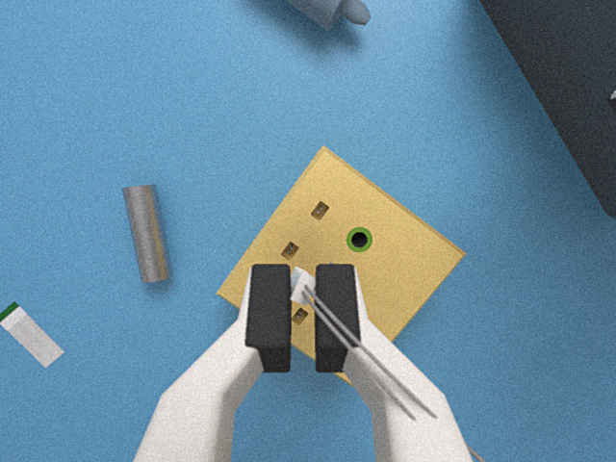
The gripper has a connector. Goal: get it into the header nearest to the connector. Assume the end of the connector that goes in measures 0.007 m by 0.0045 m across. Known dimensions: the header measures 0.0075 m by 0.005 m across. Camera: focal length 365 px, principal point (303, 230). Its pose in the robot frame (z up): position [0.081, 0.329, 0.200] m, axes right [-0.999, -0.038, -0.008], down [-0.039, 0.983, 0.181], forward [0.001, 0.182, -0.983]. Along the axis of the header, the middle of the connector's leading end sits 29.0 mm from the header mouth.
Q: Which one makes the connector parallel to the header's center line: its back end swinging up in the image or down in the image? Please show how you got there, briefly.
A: Tip at (297, 277)
20 mm back along its center line: (302, 286)
If it were straight, that would be at (295, 298)
The difference has a component of 10.9 px up in the image
At about 3.15 px/mm, that's 10.9 / 3.15 = 3.5 mm
Its back end leans asin(3.5 / 20) = 10° that way, so its tip points down in the image
Final answer: down
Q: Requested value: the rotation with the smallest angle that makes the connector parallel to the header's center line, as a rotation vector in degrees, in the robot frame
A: [-10, 6, 0]
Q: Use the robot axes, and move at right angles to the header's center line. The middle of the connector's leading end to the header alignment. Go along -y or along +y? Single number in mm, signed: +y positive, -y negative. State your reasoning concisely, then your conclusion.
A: Move right ≈ -3.8 mm, along [-1.00, -0.04, 0.00]
Move down in the image ≈ -2.7 mm, along [-0.04, 1.00, 0.00]
y: -3.8 × -0.04 + -2.7 × 1.0 = -2.5 mm
Final answer: -2.5
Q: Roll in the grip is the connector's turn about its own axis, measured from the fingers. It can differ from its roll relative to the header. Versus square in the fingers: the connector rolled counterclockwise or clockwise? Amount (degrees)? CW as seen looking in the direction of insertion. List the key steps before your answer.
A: Across its tip, its midline runs from (293, 286) to (301, 268)
Square in the fingers, that would run from (297, 287) to (297, 267)
So it's rolled about 24° clockwise
Final answer: clockwise, 24 deg
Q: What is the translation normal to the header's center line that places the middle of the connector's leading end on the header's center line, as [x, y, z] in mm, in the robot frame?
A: [3.9, -2.5, 0.0]
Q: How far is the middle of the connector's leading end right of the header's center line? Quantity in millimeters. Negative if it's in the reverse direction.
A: 3.8
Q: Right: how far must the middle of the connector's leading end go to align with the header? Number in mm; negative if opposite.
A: -3.8
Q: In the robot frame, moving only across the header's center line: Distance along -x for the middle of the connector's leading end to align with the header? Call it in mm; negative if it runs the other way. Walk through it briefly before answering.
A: Move right ≈ -3.8 mm, along [-1.00, -0.04, 0.00]
Move down in the image ≈ -2.7 mm, along [-0.04, 1.00, 0.00]
x: -3.8 × -1.0 + -2.7 × -0.04 = 3.9 mm
Final answer: -3.9
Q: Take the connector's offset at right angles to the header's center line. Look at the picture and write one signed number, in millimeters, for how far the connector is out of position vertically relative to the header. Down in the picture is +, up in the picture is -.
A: +2.7 mm
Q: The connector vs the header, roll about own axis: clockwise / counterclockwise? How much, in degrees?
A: counterclockwise, 12 deg
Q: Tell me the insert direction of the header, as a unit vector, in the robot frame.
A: [0.00, 0.00, -1.00]
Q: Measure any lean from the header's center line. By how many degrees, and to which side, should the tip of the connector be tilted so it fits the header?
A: 6° to the right
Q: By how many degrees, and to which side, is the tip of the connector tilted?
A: 6° to the left
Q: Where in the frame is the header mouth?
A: (289, 251)
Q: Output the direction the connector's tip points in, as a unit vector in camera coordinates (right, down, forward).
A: [-0.10, -0.01, 0.99]
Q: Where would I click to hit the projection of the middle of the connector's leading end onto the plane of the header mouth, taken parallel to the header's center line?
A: (298, 257)
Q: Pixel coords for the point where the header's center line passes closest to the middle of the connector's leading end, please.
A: (286, 270)
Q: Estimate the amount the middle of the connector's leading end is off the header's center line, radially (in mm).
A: 4.6 mm
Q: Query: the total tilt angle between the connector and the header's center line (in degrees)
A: 12 deg
